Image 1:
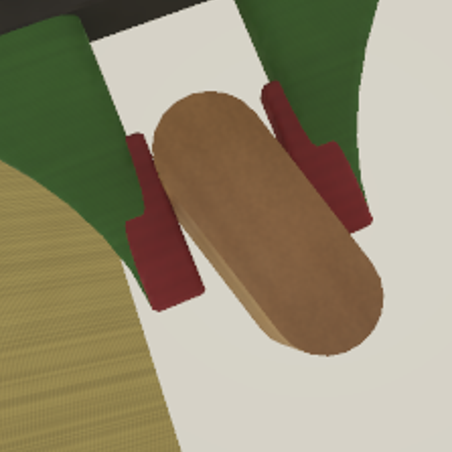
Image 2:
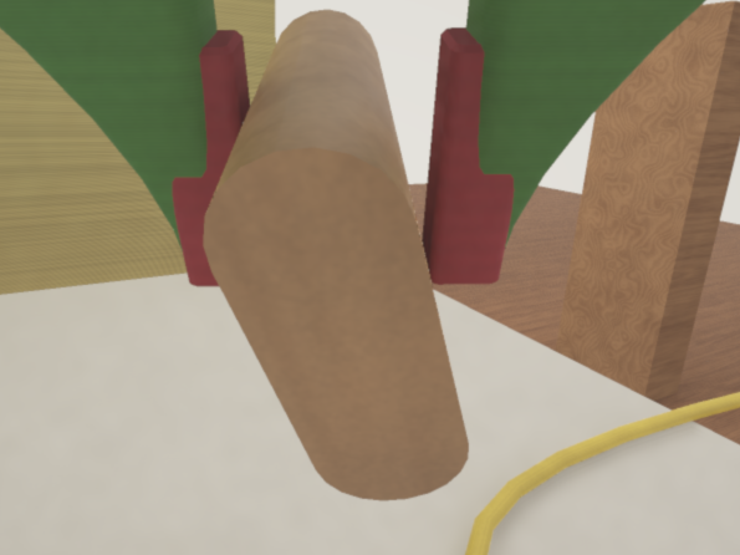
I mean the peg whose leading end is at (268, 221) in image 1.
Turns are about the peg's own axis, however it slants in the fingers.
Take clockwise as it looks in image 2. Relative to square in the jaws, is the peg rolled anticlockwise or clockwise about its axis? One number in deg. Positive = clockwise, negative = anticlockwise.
-15
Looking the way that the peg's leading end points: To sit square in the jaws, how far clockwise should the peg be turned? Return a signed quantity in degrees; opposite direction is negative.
-15
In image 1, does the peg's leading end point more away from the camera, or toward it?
Toward
